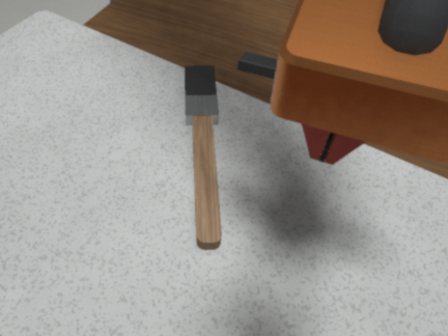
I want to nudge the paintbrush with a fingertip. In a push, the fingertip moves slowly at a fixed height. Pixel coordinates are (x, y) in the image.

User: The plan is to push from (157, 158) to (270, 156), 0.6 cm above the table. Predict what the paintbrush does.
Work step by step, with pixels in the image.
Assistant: In the image, it goes mostly right.
The center of mass is at (202, 132).
The push's line passes below the center of mass.
Pushing right, below the center of mass, turns it counterclockwise.
Answer: It slides, and turns counterclockwise by about 45° (seen from above).
